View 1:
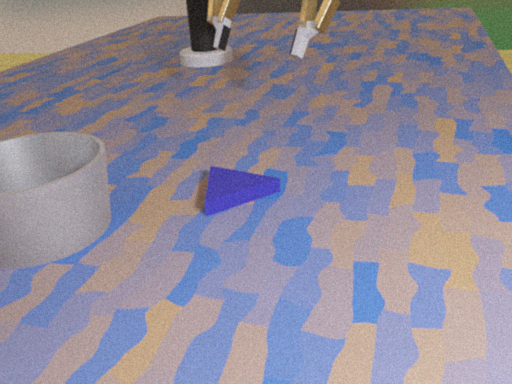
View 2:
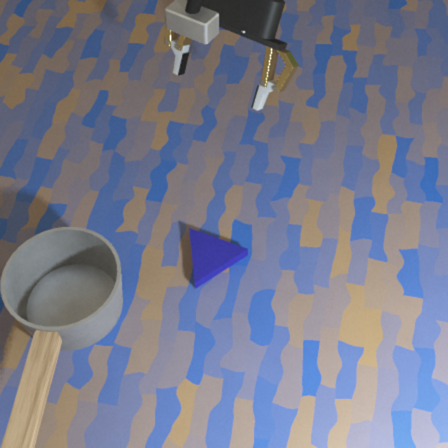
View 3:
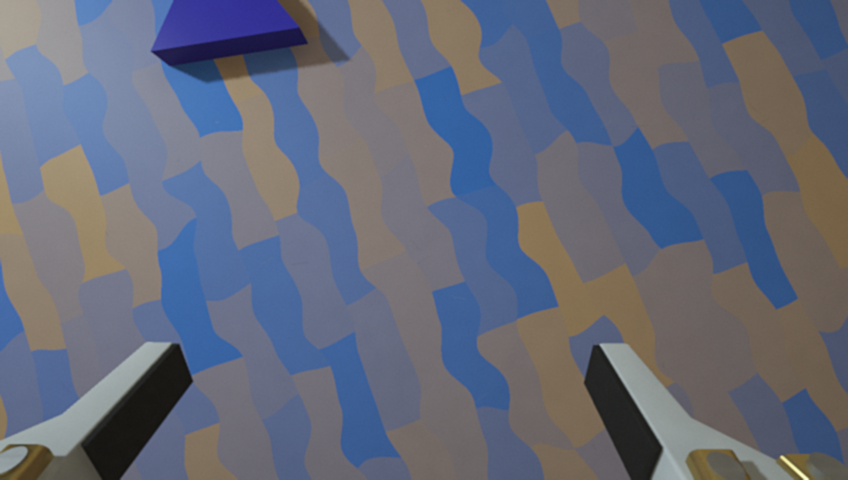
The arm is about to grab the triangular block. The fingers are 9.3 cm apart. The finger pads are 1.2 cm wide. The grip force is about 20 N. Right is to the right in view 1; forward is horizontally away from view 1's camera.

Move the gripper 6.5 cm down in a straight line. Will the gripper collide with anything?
No
